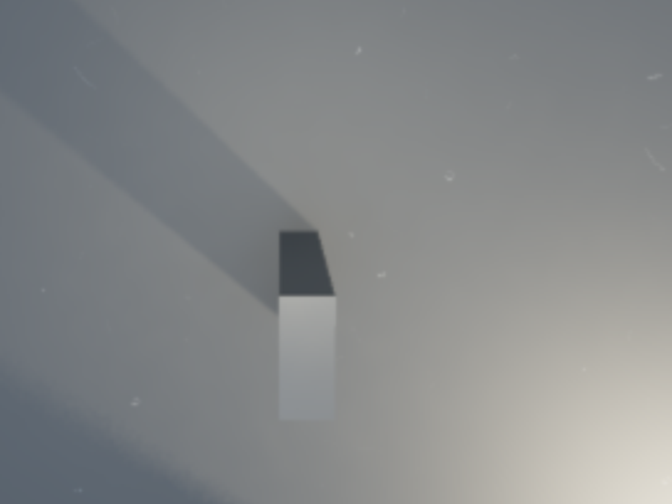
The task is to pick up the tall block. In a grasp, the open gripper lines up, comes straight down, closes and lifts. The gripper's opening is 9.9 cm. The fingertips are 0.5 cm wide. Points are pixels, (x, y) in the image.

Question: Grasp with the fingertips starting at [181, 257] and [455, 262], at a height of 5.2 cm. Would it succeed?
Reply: Yes.
